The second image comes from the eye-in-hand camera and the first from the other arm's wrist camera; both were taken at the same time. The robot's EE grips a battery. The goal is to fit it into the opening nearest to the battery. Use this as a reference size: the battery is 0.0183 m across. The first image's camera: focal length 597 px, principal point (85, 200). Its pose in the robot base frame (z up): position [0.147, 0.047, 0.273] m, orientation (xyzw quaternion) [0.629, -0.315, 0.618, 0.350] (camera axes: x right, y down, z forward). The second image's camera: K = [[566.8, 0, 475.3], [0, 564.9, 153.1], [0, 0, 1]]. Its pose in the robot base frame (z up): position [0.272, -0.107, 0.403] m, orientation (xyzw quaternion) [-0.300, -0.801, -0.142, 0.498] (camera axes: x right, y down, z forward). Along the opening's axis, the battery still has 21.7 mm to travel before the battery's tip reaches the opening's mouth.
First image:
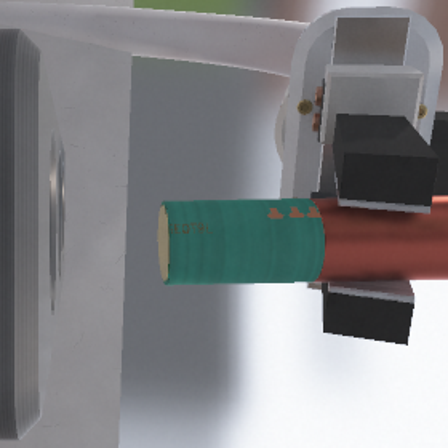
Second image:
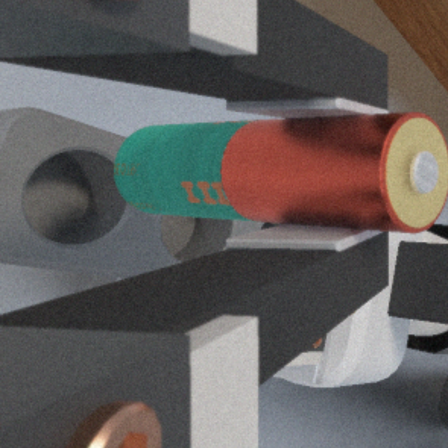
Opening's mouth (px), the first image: (63, 212)
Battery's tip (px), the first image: (163, 243)
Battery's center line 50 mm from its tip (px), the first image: (391, 238)
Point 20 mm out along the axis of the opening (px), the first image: (154, 212)
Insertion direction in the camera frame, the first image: [-1.00, 0.00, -0.02]
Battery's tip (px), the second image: (159, 169)
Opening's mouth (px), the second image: (81, 197)
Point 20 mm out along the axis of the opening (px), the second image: (135, 198)
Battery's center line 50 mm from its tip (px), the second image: (344, 171)
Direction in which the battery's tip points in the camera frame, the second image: [-0.87, 0.01, 0.49]
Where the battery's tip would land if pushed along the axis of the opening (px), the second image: (100, 170)
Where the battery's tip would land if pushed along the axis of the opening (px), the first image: (63, 243)
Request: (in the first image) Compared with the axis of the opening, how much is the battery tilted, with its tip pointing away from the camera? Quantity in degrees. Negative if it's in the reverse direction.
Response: 0
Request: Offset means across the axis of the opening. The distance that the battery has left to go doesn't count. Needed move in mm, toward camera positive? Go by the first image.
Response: -1.8 mm
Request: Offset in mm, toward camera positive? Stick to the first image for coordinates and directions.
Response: 1.8 mm
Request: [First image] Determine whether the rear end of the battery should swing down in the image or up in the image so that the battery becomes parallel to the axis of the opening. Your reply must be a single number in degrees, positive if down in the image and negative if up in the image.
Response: 1
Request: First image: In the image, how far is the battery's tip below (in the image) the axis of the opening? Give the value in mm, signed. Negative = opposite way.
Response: 6.8
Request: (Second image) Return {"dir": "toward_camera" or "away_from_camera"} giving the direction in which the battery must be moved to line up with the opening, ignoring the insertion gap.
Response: {"dir": "toward_camera"}
